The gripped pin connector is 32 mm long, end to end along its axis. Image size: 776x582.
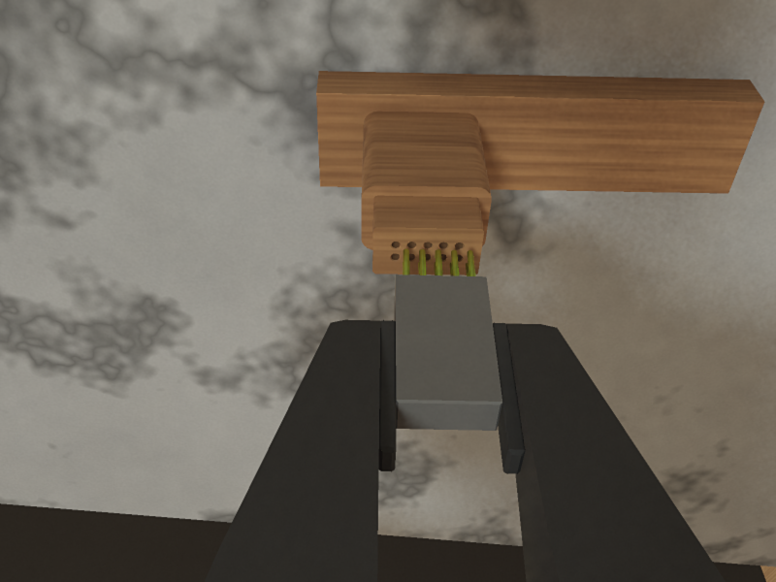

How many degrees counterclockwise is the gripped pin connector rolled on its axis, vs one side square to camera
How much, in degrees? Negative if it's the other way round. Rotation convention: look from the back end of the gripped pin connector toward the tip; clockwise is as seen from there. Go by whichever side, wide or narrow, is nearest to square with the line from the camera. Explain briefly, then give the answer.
Across its tip, its midline runs from (402, 257) to (472, 258)
Square to the camera, that would run from (402, 260) to (472, 255)
So it's rolled about 7° clockwise
So: -7

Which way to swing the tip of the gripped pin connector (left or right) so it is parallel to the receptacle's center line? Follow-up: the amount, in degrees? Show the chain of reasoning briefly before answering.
Tip at (437, 257)
30 mm back along its center line: (447, 406)
If it were straight, that would be at (449, 406)
The difference has a component of 2.4 px left
At about 7.56 px/mm, that's 2.4 / 7.56 = 0.3 mm
Its back end leans asin(0.3 / 30) = 1° that way, so its tip points right
So: left, 1°

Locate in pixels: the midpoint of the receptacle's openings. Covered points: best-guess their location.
(427, 251)

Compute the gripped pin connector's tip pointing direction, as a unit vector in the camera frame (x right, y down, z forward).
[0.00, -0.69, 0.73]

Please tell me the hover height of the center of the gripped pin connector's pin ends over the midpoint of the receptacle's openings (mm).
1.5 mm

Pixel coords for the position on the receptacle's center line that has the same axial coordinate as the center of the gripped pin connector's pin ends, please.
(427, 258)

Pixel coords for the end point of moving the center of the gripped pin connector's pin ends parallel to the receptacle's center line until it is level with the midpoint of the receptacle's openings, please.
(437, 251)

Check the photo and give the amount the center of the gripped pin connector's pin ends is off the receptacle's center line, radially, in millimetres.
1.6 mm
